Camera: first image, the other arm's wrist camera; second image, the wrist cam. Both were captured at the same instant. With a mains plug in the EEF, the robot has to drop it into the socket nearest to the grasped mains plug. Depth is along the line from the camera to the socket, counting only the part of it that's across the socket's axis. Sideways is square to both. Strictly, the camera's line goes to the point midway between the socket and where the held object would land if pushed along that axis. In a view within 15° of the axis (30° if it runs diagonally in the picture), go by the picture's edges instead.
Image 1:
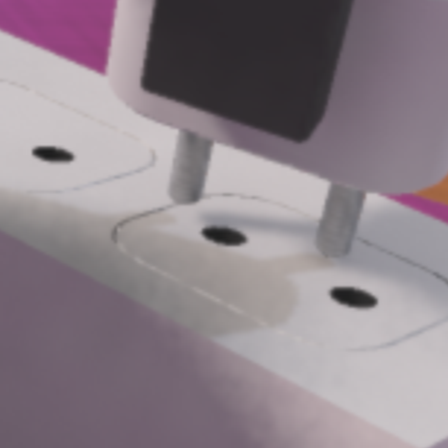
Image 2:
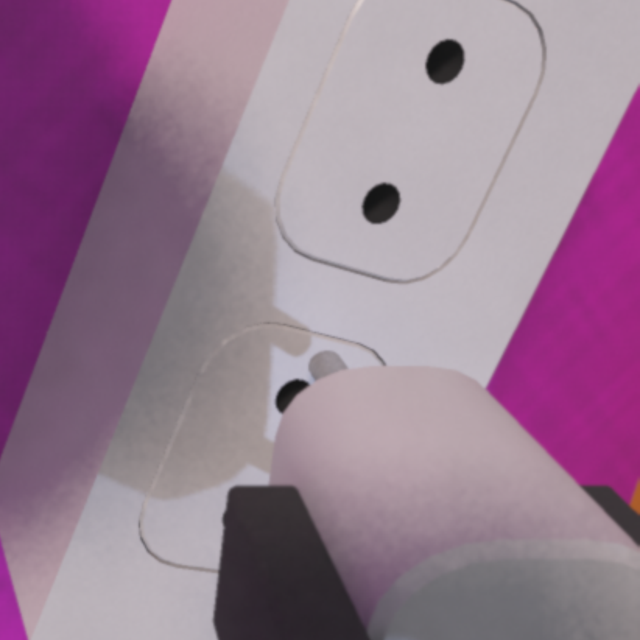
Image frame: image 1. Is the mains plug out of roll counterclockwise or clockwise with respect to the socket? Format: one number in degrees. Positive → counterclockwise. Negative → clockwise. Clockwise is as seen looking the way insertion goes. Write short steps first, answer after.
Across its leading end, its midline runs from (168, 191) to (348, 254)
Matched to the socket, that would run from (185, 177) to (332, 270)
So it's rolled about 20° counterclockwise
Answer: 20

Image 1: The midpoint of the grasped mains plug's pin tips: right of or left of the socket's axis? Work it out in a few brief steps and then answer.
Leading end at (257, 222), socket at (287, 266)
Gap along the axis ≈ 2.0 mm
Pushed straight in, it lands at (253, 237)
Its miss has a component of 38.8 px left
Scale that way ≈ 8.47 px/mm
Offset = 38.8 / 8.47 = 4.6 mm
Answer: left

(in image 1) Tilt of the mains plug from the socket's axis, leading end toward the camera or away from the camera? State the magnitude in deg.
13° away

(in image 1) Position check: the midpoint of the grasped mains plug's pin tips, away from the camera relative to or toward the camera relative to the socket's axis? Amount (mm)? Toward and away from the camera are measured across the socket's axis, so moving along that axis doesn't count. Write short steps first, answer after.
Image 1: leading end at (257, 222), socket at (287, 266)
Image 2: leading end at (314, 423), socket at (266, 457)
Let g be the gap along the axis, d the offset away from image 1's camera, and s the offset to the right in image 1
s ≈ -4.6 mm
In image 1 it looks 4.3 mm out along the axis: 0.92 g + 0.39 d = 4.3
In image 2 it looks 7.8 mm across the axis (right is positive): 0.9 d - 0.45 s = 7.8
Solving: g = 2.0 mm, d = 6.4 mm
Answer: 6.4 mm away

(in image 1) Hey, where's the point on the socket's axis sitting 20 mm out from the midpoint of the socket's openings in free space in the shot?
(324, 104)

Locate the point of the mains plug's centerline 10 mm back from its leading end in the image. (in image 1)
(273, 153)

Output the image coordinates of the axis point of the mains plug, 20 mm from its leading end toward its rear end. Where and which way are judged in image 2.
(380, 539)

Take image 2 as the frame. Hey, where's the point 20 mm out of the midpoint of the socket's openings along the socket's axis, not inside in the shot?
(359, 565)

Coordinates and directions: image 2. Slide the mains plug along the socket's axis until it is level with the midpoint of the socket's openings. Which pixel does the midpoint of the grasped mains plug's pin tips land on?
(305, 415)

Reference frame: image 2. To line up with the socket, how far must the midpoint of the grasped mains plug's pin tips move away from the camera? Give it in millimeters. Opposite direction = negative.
0.9

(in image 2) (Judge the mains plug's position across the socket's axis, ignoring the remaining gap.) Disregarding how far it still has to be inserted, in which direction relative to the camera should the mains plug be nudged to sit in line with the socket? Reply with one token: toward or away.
away
